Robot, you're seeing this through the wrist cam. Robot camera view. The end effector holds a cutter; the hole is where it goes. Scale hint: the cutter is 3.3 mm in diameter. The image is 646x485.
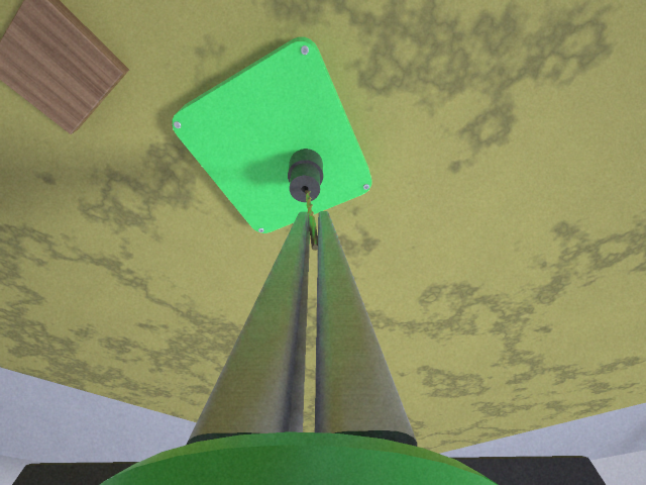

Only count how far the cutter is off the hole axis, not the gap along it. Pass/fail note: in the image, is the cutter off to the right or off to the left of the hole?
Off to the right

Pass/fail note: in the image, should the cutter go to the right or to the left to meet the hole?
To the left

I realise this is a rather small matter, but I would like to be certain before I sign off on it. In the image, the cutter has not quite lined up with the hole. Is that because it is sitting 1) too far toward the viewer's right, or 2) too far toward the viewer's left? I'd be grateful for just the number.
1

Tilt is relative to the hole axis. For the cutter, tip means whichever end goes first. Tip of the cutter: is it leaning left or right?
Left.

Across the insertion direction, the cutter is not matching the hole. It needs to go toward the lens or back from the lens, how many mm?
Back from the lens, 1 mm.

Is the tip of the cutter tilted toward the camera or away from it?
away
